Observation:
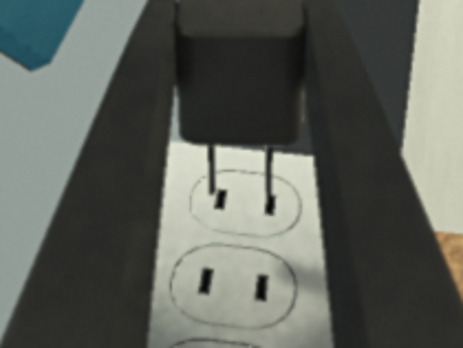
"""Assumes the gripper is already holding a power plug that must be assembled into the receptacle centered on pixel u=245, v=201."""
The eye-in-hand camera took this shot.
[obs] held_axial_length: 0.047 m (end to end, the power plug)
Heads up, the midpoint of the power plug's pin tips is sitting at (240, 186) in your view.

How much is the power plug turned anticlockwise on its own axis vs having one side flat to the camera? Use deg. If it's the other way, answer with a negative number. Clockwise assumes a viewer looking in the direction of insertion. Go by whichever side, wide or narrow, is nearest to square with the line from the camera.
0
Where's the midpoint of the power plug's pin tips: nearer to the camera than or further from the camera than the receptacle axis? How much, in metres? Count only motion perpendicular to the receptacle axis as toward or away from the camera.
nearer, 0.0146 m
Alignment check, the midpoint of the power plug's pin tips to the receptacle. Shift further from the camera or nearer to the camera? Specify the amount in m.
further, 0.0146 m
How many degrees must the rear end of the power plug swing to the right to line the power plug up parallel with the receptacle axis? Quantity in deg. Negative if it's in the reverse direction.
3
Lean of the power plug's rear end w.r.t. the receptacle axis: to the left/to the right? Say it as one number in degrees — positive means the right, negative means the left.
-3
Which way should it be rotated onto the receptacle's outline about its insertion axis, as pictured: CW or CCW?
CW
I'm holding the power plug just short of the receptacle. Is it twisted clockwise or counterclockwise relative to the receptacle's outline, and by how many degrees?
Counterclockwise, 6 degrees.
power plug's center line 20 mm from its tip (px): (240, 116)
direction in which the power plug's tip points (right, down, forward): [0.00, 0.88, 0.47]
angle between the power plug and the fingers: 90°
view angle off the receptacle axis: 46°
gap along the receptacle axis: 0.0184 m
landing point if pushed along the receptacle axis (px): (236, 244)
